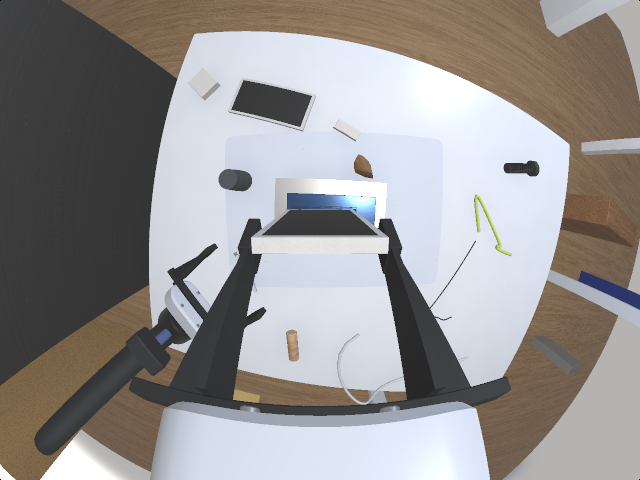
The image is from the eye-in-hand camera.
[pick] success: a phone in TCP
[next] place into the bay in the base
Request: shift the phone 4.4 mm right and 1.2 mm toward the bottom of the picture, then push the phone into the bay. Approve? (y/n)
No. Tilt the phone's tail end 2° toward the top of the picture, pivoting on its tip. Roll it 2° clockwise, as seen from its tail end. Then make that move, and guide it straight in.

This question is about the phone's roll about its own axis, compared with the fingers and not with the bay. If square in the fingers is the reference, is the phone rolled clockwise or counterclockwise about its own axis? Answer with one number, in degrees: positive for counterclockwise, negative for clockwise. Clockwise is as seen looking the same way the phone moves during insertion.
0

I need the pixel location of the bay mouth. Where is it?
[324, 212]

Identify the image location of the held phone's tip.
[319, 213]

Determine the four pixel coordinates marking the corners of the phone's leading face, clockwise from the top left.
[287, 209], [352, 209], [352, 217], [287, 217]

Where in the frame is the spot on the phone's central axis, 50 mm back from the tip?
[319, 220]

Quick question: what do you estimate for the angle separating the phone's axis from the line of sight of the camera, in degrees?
7°

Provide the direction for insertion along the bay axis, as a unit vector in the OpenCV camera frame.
[0.00, -0.19, 0.98]

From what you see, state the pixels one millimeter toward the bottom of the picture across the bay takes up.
1.0

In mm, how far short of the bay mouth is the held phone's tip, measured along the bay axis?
Unclear when looking along the axis: probably 0 to 27 mm. A side view would settle it.

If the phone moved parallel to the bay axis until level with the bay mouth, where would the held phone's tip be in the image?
[319, 211]

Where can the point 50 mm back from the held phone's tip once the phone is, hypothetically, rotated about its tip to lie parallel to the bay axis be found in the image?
[319, 218]
